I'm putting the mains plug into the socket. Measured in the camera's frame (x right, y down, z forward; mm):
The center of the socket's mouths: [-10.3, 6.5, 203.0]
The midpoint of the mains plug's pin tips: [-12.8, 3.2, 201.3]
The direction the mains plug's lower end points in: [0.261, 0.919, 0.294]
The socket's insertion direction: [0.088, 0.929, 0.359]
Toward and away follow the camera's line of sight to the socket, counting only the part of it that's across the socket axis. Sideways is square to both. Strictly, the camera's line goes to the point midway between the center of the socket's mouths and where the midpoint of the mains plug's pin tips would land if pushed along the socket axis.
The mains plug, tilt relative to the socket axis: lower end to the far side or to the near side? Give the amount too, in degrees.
near side, 4°

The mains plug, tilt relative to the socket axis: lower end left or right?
right

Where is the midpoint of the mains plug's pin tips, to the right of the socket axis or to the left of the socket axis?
left

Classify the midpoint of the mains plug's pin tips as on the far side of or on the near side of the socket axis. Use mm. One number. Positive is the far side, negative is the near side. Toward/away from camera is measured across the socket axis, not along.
-0.2
